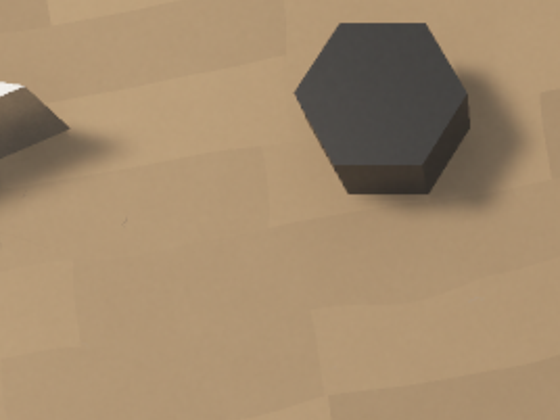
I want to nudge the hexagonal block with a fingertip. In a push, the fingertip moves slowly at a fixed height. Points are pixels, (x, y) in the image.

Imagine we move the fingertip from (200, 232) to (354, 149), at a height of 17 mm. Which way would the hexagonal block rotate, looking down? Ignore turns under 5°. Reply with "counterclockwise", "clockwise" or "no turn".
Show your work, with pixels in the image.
In the image, it goes mostly right.
The center of mass is at (385, 110). Projected to the push's height, it's at (382, 100).
The push's line passes below the center of mass.
Pushing right, below the center of mass, turns it counterclockwise.
Answer: counterclockwise
